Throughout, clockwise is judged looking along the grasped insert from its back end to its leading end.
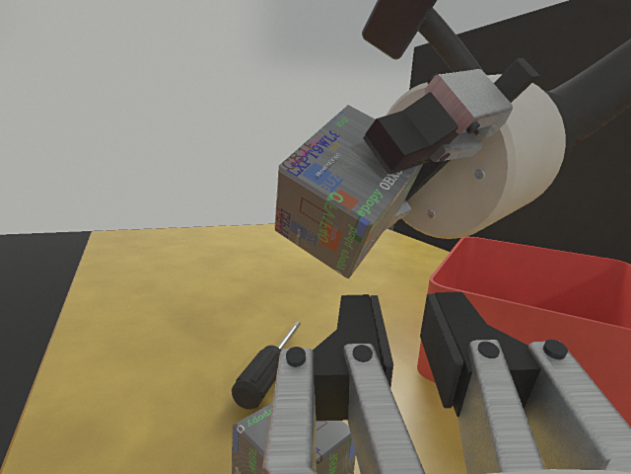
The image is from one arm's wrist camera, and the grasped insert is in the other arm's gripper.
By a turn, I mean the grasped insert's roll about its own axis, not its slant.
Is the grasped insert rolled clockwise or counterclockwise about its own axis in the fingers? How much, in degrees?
15° clockwise
